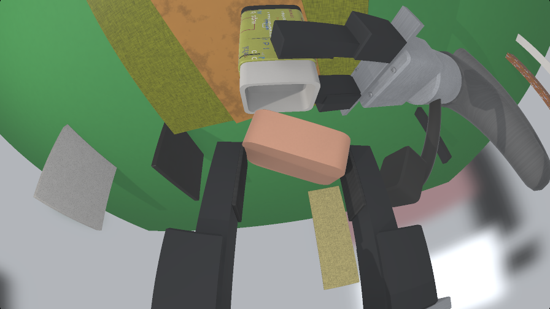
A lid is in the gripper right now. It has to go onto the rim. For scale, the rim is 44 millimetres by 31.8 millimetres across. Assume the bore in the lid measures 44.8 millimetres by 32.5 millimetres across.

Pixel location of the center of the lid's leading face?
[299, 136]

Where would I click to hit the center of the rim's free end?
[279, 99]

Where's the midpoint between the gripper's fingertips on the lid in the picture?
[295, 154]

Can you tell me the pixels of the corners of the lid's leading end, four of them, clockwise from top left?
[253, 105], [355, 135], [332, 159], [258, 137]

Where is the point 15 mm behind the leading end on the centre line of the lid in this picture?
[292, 161]

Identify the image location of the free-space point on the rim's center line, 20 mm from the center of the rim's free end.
[282, 129]

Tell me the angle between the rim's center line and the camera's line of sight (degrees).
56.7°

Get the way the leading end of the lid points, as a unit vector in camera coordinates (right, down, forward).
[0.29, -0.90, 0.32]

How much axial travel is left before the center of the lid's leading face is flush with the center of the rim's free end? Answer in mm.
24.1 mm

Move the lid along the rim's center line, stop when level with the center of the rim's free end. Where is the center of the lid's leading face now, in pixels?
[294, 99]

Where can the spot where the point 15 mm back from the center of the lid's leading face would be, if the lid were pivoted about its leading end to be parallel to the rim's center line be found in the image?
[302, 163]

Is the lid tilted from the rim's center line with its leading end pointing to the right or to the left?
Right

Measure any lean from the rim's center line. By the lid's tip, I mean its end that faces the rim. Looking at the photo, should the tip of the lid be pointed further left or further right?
It should be pointed further left.

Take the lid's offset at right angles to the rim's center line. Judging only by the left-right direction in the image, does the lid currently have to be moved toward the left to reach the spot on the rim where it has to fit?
Yes

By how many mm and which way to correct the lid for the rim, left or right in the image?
8.5 mm left

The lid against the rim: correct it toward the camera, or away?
toward the camera

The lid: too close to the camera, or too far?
Too far

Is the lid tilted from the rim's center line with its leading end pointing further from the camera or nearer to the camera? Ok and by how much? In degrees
Further, 4.8°
